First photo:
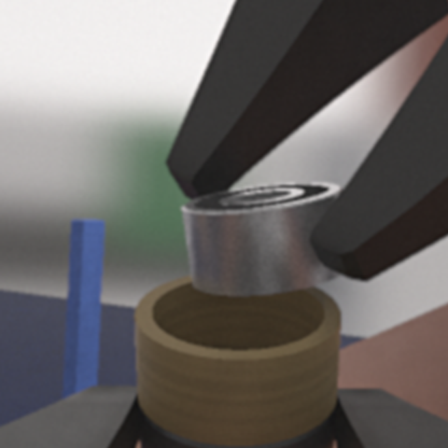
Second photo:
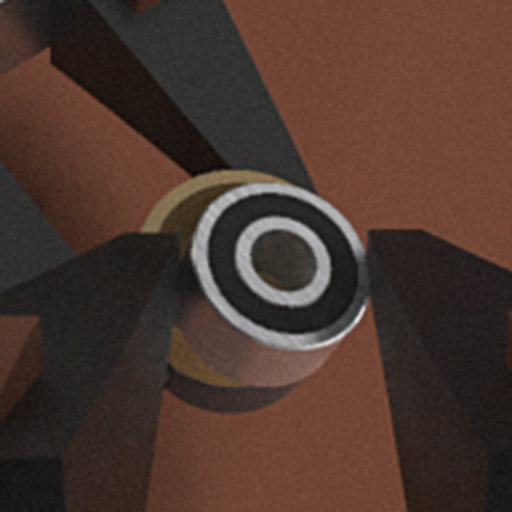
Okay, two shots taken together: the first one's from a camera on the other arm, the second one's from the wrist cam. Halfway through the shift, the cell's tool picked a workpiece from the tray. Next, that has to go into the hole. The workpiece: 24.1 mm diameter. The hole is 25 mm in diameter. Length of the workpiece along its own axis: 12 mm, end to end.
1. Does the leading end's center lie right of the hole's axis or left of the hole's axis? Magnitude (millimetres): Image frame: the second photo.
right, 3.6 mm

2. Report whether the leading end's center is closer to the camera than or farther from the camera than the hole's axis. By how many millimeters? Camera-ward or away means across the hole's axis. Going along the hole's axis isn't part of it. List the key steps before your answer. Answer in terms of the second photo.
The second photo: leading end at [257, 301], hole at [239, 253]
The first photo: leading end at [270, 272], hole at [238, 309]
Let g be the gap along the axis, d the offset away from the second photo's camera, and s the offset to the right in the second photo
s ≈ 3.6 mm
In the second photo it looks -6.2 mm out along the axis: 0.51 g + 0.86 d - 0.02 s = -6.2
In the first photo it looks 5.7 mm out along the axis: 0.91 g - 0.25 d + 0.34 s = 5.7
Solving: g = 2.5 mm, d = -8.6 mm
=> closer, 8.6 mm

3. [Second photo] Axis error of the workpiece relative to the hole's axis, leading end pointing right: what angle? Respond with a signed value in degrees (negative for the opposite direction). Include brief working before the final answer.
Leading end at [257, 301]
10 mm back along its center line: [279, 266]
If it were straight, that would be at [264, 265]
The difference has a component of 15.2 px right
At about 7.69 px/mm, that's 15.2 / 7.69 = 2.0 mm
Its rear end leans asin(2.0 / 10) = 12° that way, so its leading end points left
=> -12
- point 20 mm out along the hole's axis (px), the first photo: [240, 175]
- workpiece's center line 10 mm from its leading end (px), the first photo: [262, 208]
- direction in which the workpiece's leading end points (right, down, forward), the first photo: [0.12, 0.97, 0.20]
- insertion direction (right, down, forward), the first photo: [-0.01, 0.94, 0.34]
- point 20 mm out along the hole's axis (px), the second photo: [250, 174]
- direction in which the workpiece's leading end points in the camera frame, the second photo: [-0.30, 0.63, 0.72]
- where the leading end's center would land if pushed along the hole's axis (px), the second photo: [256, 310]
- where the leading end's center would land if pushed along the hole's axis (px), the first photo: [270, 288]

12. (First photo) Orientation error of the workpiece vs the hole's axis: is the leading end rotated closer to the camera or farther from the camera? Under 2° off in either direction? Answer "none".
closer

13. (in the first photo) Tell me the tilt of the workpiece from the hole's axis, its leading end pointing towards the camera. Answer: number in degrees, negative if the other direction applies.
8

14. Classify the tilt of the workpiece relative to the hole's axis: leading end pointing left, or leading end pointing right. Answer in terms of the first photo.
right

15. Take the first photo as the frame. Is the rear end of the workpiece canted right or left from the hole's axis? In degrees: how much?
left, 8°
